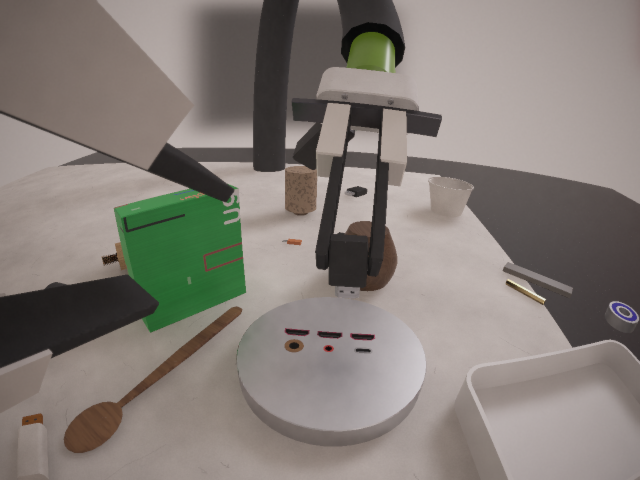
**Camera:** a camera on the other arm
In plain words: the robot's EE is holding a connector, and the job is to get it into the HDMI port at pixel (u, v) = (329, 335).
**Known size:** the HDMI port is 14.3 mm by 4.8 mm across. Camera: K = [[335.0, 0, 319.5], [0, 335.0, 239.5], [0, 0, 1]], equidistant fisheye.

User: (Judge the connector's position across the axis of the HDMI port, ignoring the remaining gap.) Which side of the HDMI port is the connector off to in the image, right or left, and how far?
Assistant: Right, 8.4 mm
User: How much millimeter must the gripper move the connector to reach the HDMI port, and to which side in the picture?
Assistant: 8.4 mm to the left
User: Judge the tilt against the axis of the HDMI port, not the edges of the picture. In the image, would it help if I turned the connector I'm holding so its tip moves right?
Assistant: No
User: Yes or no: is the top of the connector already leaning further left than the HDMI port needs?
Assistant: yes
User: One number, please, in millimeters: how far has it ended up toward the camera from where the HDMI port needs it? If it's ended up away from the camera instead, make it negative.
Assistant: -2.5 mm
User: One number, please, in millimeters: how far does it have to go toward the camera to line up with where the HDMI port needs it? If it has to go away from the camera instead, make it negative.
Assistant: +2.5 mm
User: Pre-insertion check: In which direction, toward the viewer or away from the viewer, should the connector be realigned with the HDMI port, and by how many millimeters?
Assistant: Toward the viewer, 2.5 mm
